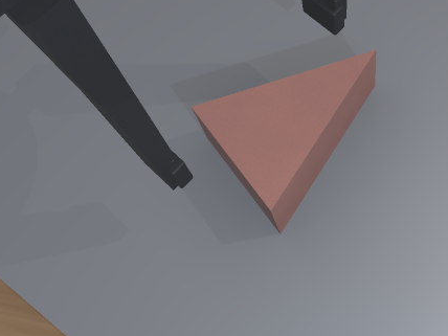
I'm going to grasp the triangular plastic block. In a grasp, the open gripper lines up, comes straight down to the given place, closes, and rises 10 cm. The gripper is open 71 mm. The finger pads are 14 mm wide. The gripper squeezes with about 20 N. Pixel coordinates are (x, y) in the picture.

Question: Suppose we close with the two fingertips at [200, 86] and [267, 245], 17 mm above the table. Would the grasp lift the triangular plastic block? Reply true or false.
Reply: true
